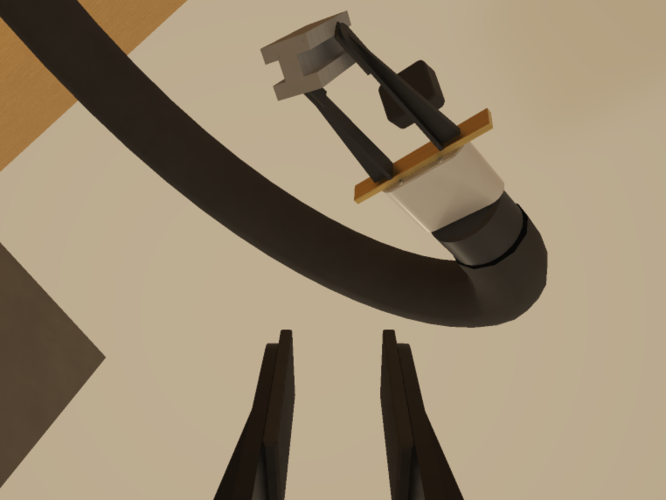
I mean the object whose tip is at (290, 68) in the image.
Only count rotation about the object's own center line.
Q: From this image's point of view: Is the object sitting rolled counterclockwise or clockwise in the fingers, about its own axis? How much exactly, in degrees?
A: 18° clockwise
